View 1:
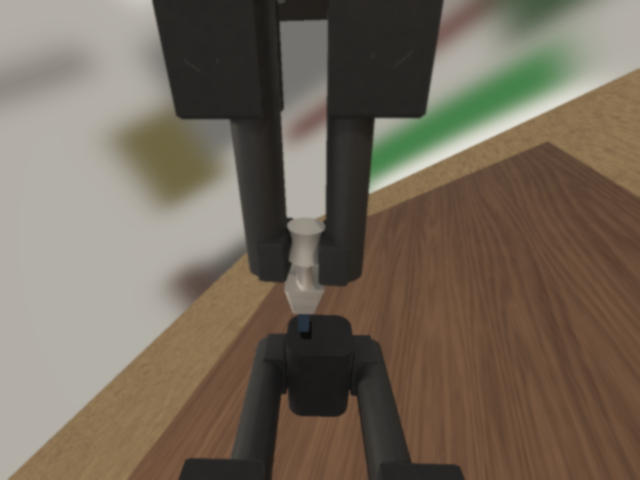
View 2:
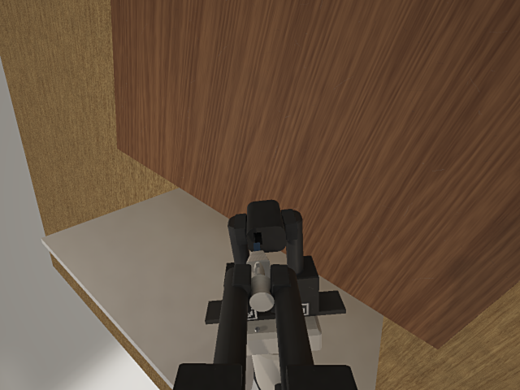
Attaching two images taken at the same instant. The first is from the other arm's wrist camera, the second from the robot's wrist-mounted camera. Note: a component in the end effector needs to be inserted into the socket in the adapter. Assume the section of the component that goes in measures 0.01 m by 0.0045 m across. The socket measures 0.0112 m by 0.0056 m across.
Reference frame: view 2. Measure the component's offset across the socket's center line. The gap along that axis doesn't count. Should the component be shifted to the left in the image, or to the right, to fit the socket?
It should be shifted to the right.

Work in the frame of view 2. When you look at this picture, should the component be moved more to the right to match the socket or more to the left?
right

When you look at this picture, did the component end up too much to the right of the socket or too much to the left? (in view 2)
left

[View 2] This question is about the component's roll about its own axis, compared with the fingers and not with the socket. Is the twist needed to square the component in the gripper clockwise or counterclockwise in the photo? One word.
clockwise

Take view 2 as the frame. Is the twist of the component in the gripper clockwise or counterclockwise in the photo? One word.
counterclockwise

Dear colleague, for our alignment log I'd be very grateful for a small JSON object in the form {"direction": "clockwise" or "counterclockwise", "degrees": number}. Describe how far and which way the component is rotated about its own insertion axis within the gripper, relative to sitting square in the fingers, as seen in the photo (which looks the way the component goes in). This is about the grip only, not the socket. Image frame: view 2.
{"direction": "counterclockwise", "degrees": 8}

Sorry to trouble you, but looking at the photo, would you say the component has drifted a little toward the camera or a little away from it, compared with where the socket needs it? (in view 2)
away

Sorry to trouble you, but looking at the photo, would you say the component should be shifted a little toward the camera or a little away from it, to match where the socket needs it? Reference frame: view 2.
toward
